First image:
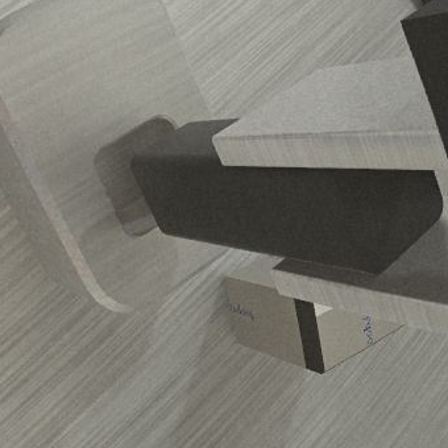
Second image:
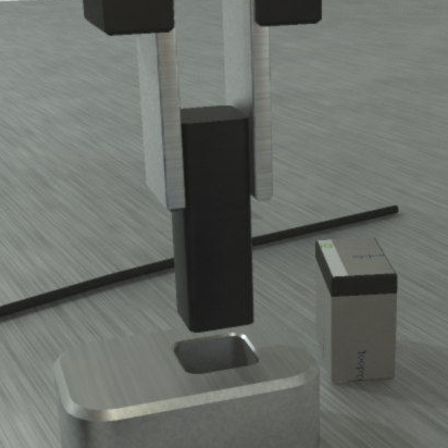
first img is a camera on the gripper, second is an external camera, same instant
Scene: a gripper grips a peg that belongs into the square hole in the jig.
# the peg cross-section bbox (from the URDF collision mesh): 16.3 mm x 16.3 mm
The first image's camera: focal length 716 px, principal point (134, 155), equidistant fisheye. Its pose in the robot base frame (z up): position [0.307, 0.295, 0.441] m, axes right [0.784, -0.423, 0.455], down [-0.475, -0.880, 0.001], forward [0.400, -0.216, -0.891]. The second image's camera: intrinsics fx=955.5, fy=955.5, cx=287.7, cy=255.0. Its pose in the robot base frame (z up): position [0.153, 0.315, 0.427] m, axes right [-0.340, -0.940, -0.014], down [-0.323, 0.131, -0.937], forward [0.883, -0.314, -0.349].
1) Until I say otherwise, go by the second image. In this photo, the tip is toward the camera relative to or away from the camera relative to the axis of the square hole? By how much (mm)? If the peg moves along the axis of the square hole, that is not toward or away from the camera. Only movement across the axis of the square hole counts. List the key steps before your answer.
The second image: tip at (215, 315), square hole at (215, 352)
The first image: tip at (181, 178), square hole at (151, 176)
Let g be the gap along the axis, d the offset away from the second image's camera, and s the offset to the right in the second image
s ≈ 0.2 mm
In the second image it looks 9.0 mm out along the axis: 0.9 g + 0.44 d = 9.0
In the first image it looks 5.4 mm out along the axis: 0.48 g + 0.84 d + 0.26 s = 5.4
Solving: g = 9.6 mm, d = 0.9 mm
Answer: away, 0.9 mm
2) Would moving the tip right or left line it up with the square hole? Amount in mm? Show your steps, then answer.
Tip at (215, 315), square hole at (215, 352)
Gap along the axis ≈ 9.6 mm
Pushed straight in, it lands at (216, 350)
Its miss has a component of 0.9 px right
Scale that way ≈ 4.01 px/mm
Offset = 0.9 / 4.01 = 0.2 mm
Answer: left, 0.2 mm
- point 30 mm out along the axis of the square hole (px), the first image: (243, 182)
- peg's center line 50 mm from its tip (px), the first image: (390, 189)
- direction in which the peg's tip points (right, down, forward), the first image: [-0.45, 0.00, 0.89]
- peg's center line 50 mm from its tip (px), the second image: (206, 115)
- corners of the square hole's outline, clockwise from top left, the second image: (170, 343), (240, 332), (262, 362), (188, 375)
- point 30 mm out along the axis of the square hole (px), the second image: (210, 239)
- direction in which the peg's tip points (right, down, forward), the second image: [0.01, 0.94, 0.35]
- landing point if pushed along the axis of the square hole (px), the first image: (155, 176)
